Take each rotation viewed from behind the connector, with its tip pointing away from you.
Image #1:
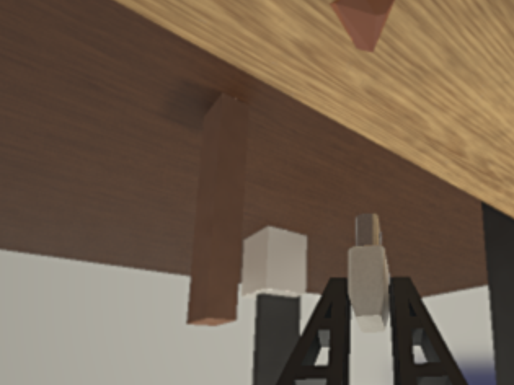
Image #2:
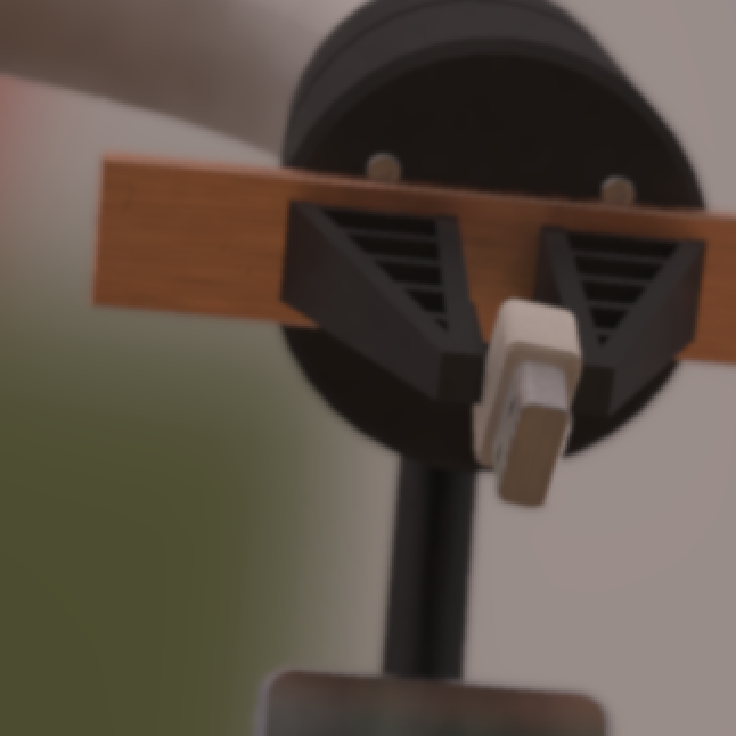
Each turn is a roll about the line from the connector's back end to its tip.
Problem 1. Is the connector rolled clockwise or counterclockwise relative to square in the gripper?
counterclockwise
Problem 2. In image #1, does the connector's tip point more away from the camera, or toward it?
away
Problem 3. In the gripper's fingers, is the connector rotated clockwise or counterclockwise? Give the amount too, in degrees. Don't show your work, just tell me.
counterclockwise, 7.3°
